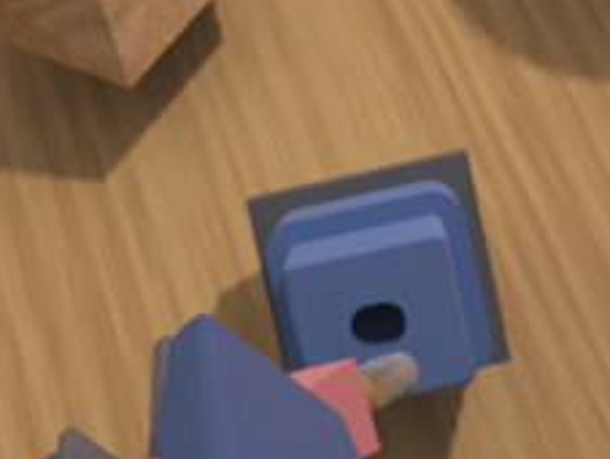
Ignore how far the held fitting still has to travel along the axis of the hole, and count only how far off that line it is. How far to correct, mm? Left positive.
1.0 mm

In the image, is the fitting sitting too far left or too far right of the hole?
Right

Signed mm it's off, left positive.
-1.0 mm

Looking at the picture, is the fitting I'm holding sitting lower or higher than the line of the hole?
lower

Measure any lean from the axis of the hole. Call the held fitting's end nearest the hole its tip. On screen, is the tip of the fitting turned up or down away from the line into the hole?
up

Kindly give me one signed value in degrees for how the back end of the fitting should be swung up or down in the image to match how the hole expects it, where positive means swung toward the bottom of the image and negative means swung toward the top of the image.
-2°

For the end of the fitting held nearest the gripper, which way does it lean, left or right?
left

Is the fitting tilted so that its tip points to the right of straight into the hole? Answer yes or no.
yes
